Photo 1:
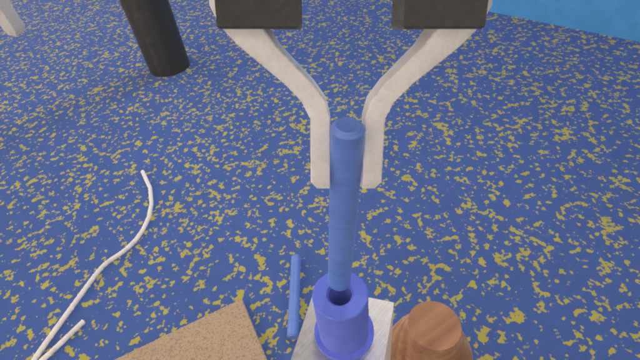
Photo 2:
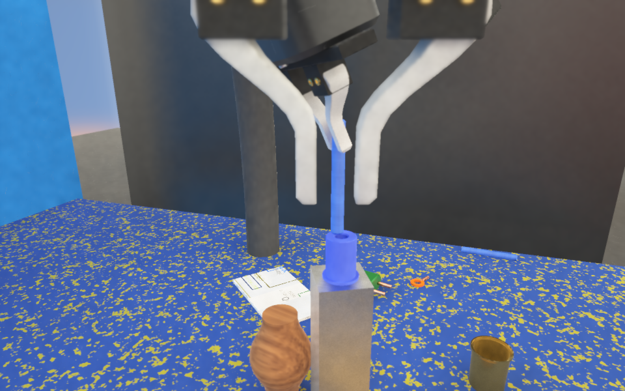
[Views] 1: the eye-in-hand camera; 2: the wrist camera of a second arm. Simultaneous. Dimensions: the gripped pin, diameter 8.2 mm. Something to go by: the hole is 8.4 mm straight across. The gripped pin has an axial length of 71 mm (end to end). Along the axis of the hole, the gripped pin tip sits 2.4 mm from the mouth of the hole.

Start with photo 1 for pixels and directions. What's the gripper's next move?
Swing the gripped pin's back end 5° to the left and 3° away from the viewer, pivoting on its lower end. Shift the gripped pin 3.2 mm toward the viewer. Then guide it straight in.
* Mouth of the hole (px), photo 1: (339, 293)
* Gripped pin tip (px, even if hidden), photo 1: (339, 282)
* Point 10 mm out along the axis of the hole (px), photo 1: (338, 278)
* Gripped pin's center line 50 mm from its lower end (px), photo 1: (344, 186)
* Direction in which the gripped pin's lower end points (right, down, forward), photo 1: [0.00, 0.70, 0.72]
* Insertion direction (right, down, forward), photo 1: [0.09, 0.73, 0.68]
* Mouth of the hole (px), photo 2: (341, 235)
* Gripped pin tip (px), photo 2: (337, 233)
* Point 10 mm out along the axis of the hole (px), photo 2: (341, 221)
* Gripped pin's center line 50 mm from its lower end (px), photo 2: (338, 154)
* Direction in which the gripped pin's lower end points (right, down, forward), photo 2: [0.00, 0.98, 0.21]
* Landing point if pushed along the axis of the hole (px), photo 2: (337, 236)
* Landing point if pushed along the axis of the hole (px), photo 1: (339, 286)
